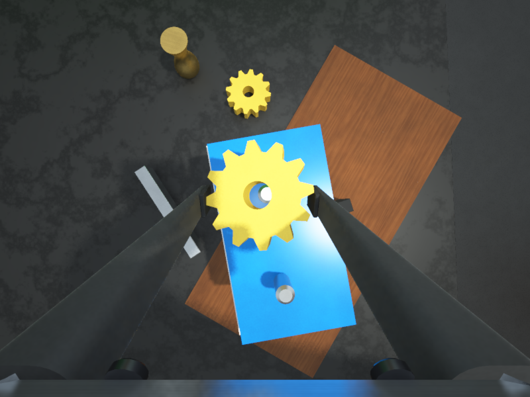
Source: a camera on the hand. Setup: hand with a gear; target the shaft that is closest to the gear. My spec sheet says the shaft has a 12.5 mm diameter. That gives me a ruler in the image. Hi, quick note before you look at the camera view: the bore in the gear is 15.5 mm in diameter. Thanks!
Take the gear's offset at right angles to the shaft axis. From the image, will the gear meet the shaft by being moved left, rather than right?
No

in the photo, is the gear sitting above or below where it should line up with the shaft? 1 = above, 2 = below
2

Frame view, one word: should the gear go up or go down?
up

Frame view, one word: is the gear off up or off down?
down

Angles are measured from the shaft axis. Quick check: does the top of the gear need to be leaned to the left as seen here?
No.

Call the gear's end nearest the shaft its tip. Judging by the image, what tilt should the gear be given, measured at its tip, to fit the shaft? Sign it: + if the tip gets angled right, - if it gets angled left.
-9°
